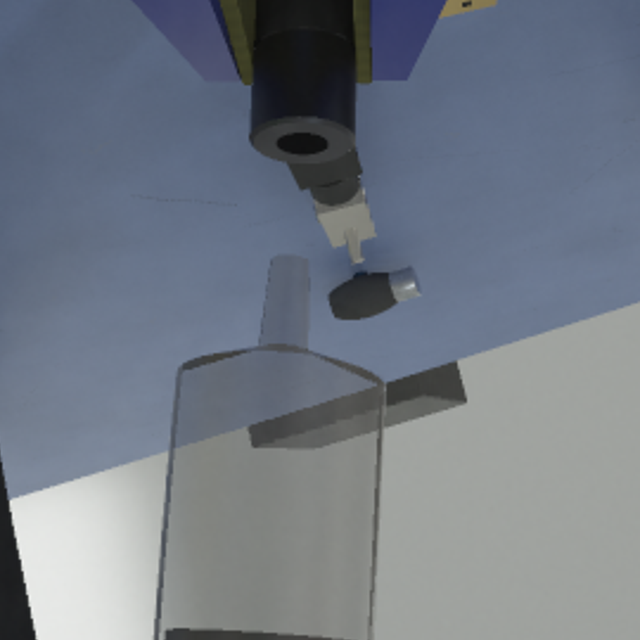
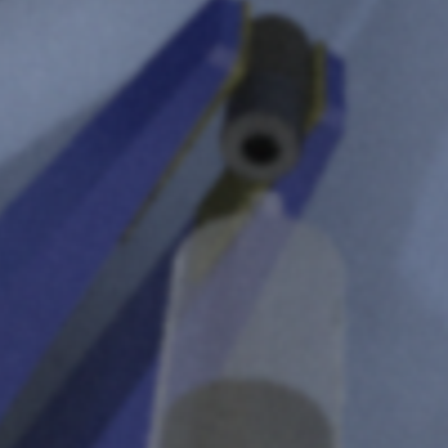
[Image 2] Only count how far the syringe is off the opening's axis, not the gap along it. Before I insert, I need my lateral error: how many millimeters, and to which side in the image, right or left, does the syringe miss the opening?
1 mm, right
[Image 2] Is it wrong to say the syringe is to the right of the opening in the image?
No
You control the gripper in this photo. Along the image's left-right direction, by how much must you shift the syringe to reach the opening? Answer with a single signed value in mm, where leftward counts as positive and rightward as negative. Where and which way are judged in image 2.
+1 mm
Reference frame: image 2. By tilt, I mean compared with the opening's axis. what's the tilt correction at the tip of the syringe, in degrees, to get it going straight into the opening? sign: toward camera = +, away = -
-4°
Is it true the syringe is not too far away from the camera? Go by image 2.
Yes
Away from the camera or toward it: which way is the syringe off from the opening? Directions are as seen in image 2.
toward
